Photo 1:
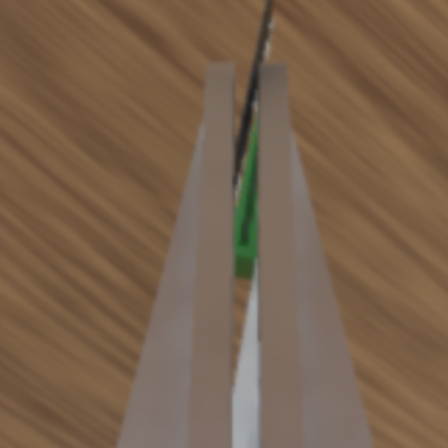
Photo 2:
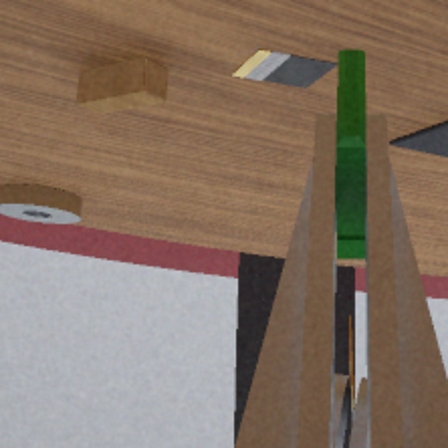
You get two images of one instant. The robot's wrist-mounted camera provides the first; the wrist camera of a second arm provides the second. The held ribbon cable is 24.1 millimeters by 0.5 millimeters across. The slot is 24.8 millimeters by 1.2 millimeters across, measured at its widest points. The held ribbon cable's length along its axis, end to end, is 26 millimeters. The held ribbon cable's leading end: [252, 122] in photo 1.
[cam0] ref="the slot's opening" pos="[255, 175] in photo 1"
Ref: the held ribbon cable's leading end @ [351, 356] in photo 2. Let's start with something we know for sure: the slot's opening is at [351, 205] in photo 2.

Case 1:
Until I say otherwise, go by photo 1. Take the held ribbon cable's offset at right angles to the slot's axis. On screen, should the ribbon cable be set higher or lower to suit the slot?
higher
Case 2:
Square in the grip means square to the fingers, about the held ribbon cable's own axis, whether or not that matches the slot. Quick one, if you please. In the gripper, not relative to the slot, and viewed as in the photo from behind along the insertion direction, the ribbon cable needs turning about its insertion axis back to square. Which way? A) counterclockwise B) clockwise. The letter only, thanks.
A
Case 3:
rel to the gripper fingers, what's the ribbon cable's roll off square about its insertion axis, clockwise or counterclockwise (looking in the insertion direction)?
clockwise
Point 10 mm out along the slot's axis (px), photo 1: [255, 161]
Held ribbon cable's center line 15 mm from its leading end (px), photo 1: [253, 90]
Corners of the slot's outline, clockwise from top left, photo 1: [263, 107], [270, 108], [246, 245], [239, 244]
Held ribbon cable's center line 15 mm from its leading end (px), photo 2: [351, 393]
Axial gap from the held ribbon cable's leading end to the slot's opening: 44 mm
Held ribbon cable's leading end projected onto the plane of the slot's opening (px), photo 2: [352, 216]
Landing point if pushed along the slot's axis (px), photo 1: [251, 192]
